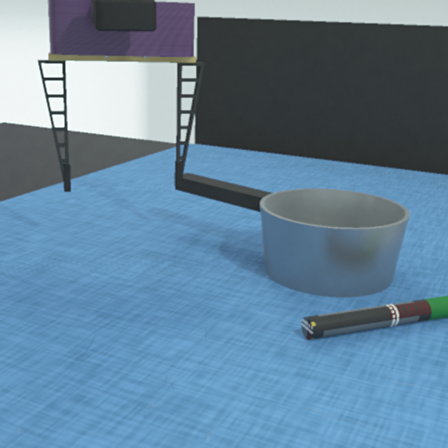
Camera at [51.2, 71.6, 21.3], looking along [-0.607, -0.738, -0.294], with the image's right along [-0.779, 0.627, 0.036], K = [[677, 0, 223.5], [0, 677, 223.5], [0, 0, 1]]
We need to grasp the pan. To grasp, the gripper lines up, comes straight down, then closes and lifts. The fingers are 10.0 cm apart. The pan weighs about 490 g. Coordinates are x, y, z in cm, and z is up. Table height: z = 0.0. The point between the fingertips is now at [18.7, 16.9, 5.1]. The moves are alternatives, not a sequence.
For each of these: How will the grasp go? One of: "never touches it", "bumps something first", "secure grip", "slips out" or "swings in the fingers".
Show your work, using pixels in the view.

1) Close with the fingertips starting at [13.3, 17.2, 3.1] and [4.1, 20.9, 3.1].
Open fingertips: [172, 201] and [264, 197]
Their height above the table: 3.1 cm
Way in: clear.
The fingers overlap it by 2.5 cm from their tips.
Width at the pads: 2.6 cm
Once gripped, the pads press on it about 25° from head-on.
Weight: about 490 g
Center of mass: [322, 244], 15.7 cm horizontally from the middle of where it's gripped
That's more twist than the pads can resist.
Answer: swings in the fingers

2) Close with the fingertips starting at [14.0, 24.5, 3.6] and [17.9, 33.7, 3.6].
Open fingertips: [211, 216] and [243, 252]
Their height above the table: 3.6 cm
Way in: clear.
Between the pads: nothing. They close 2.4 cm to the side of it.
Answer: never touches it

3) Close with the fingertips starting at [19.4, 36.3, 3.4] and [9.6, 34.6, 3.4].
Open fingertips: [249, 267] and [324, 239]
Their height above the table: 3.4 cm
Way in: clear.
The fingers overlap it by 2.6 cm from their tips.
Width at the pads: 0.6 cm
Once gripped, the pads press on it about 5° from head-on.
Weight: about 490 g
Center of mass: [322, 244], 6.1 cm horizontally from the middle of where it's gripped
The pads can hold that.
Answer: secure grip

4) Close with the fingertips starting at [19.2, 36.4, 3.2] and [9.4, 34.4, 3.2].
Open fingertips: [253, 270] and [324, 240]
Their height above the table: 3.2 cm
Way in: clear.
The fingers overlap it by 2.8 cm from their tips.
Width at the pads: 0.6 cm
Once gripped, the pads press on it about 5° from head-on.
Weight: about 490 g
Center of mass: [322, 244], 6.1 cm horizontally from the middle of where it's gripped
The pads can hold that.
Answer: secure grip
